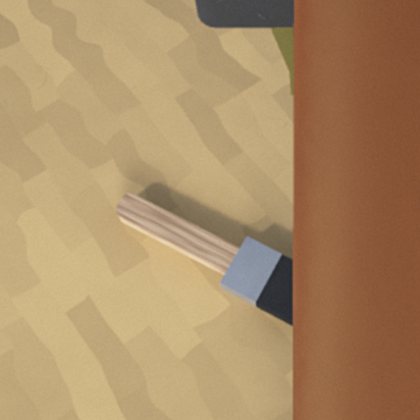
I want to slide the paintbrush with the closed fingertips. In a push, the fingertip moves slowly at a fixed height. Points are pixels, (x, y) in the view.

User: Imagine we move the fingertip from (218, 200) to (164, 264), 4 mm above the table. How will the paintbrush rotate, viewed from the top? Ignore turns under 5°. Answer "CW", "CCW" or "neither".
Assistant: CCW
